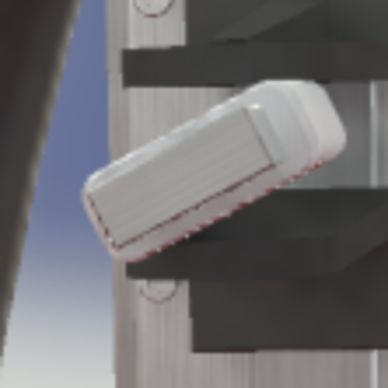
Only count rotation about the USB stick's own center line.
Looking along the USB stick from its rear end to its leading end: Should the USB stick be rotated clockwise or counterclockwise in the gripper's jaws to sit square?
Counterclockwise
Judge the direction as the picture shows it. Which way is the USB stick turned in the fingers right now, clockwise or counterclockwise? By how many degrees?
26° counterclockwise
